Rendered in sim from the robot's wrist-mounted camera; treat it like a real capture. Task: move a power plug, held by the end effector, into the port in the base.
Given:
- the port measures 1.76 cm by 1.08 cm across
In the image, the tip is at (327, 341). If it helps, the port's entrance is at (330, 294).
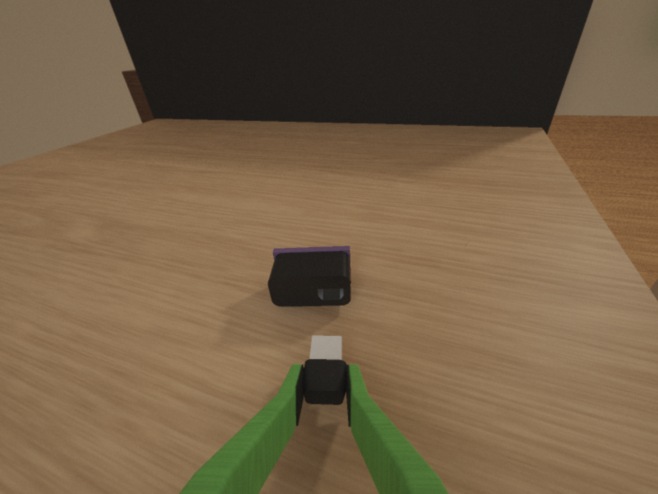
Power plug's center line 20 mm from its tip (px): (325, 371)
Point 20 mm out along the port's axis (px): (329, 316)
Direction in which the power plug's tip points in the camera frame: [0.04, -0.52, 0.85]
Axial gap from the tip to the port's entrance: 40.7 mm
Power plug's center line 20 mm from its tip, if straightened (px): (325, 373)
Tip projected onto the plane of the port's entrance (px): (329, 292)
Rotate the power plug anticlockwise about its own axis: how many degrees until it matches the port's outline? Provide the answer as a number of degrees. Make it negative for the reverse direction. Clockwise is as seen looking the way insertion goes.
3
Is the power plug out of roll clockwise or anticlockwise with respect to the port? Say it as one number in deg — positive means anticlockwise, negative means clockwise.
-3
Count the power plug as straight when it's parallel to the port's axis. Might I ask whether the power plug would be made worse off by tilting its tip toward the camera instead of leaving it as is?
No
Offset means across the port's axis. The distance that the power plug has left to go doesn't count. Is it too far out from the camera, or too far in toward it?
Too far in toward the camera, 2.1 mm.
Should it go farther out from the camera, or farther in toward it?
Farther out from the camera, 2.1 mm.
